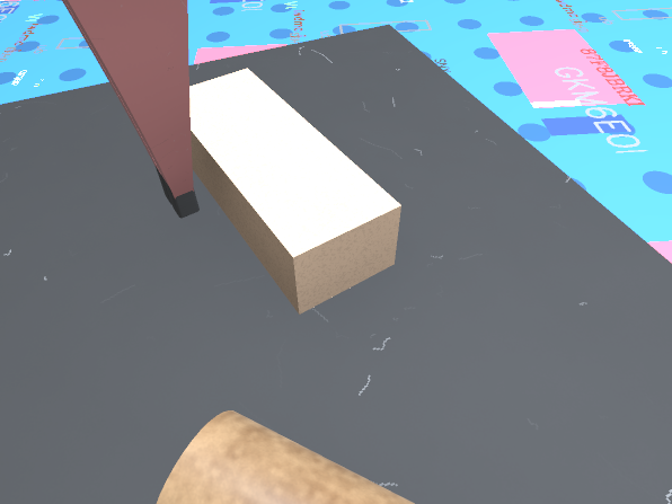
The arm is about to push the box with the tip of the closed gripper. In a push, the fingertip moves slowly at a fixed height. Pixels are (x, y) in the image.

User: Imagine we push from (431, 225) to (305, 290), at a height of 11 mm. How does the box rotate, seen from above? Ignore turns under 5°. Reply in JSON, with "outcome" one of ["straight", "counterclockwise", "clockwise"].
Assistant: {"outcome": "clockwise"}
